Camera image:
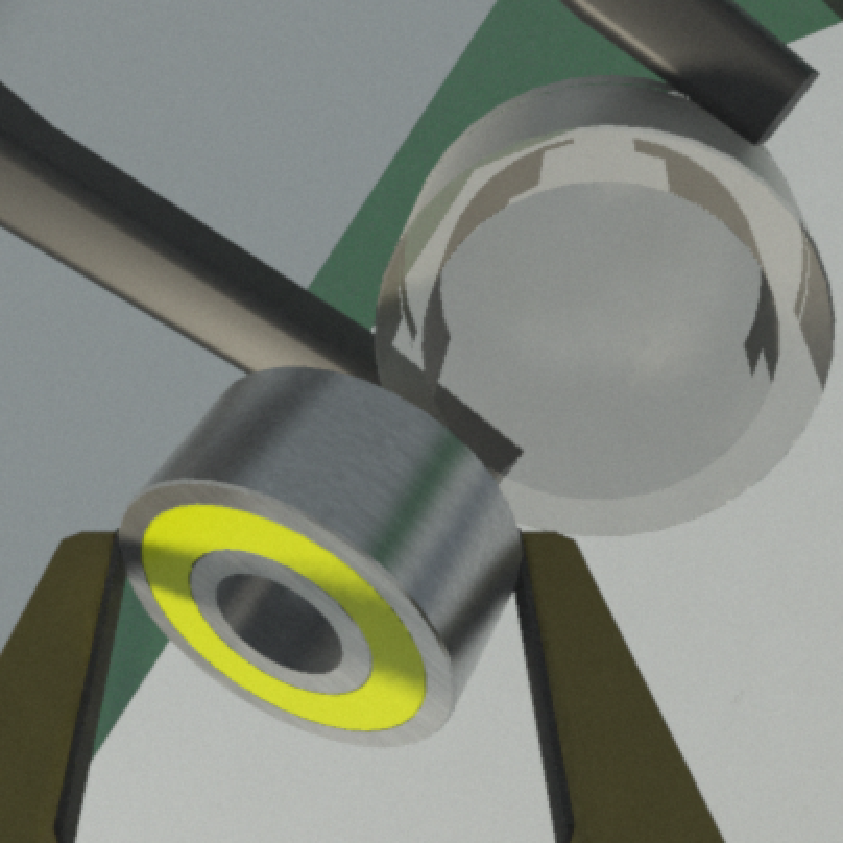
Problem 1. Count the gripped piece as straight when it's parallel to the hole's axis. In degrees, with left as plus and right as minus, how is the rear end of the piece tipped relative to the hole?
+15°
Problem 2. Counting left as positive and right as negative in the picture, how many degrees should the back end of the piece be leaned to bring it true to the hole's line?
-15°
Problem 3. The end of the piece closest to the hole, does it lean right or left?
It leans right.
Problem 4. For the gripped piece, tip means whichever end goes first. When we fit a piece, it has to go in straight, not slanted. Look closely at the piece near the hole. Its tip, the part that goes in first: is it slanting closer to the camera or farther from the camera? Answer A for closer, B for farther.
A
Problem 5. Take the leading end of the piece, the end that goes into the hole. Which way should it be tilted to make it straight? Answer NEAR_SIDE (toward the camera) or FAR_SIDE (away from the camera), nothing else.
FAR_SIDE
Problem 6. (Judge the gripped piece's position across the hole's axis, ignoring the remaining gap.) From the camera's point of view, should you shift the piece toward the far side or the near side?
The near side
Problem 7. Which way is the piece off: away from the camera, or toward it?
away
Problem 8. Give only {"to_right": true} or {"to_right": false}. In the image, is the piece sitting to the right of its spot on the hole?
{"to_right": false}
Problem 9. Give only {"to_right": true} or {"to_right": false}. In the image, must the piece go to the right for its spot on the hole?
{"to_right": true}
